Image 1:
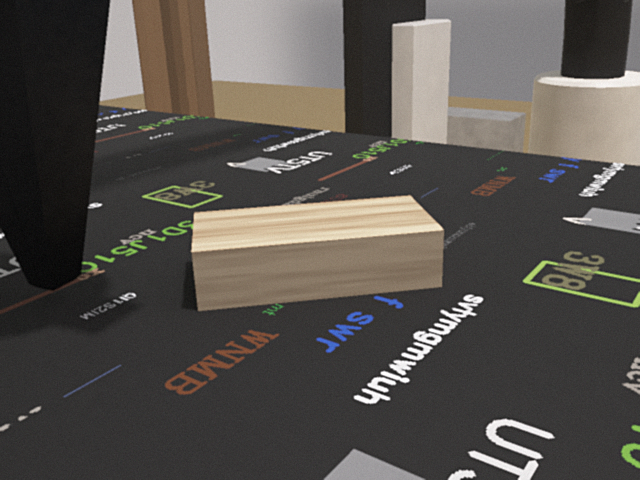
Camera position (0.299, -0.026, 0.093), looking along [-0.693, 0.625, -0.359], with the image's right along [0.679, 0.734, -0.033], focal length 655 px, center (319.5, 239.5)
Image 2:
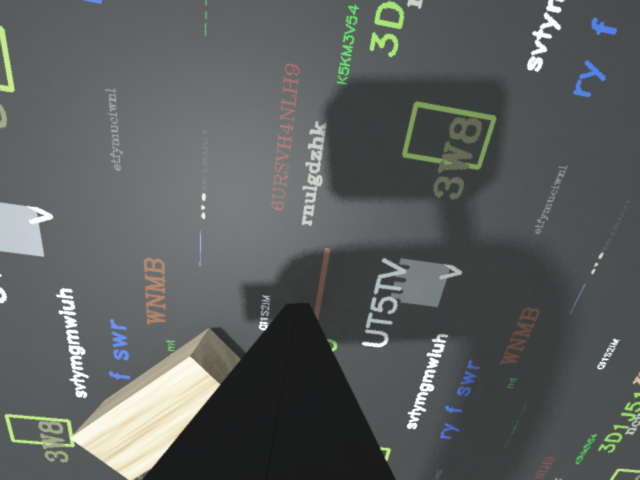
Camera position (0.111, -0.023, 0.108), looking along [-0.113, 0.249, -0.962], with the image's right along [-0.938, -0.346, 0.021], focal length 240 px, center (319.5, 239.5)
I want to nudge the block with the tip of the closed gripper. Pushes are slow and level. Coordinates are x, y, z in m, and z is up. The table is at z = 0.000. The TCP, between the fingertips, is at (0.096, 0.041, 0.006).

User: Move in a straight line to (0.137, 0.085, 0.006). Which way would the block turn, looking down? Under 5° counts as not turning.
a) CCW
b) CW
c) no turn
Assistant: a

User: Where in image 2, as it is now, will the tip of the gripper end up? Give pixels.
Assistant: (194, 360)

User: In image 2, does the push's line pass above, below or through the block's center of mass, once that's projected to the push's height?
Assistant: Above it
